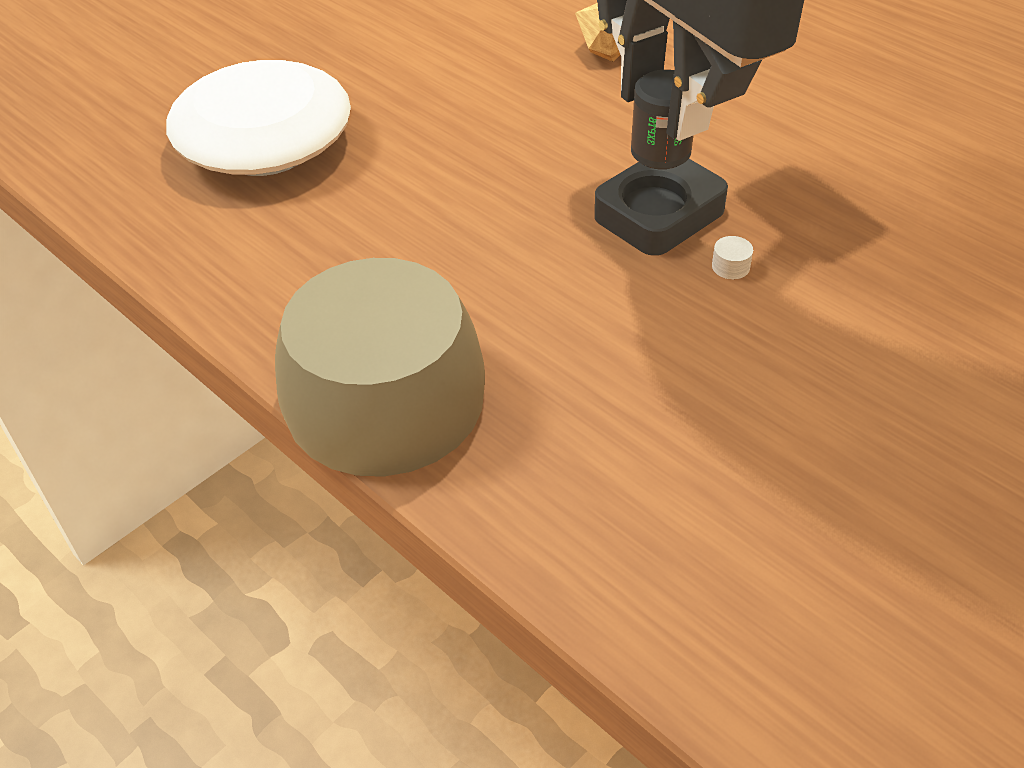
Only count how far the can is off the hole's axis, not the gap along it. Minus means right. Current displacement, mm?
-1.2 mm

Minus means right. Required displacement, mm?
1.2 mm

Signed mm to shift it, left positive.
1.2 mm
